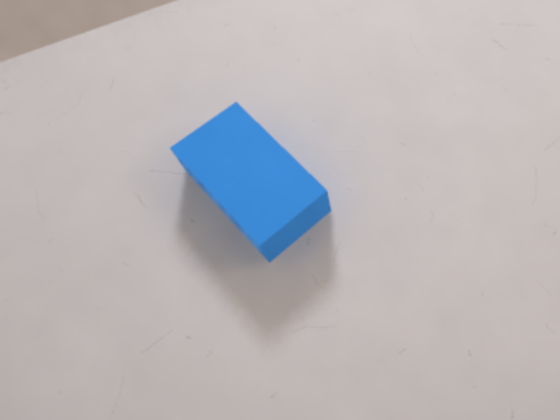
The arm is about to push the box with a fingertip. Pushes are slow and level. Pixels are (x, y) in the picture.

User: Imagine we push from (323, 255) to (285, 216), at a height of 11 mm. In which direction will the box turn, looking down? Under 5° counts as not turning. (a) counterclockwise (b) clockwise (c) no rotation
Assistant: c
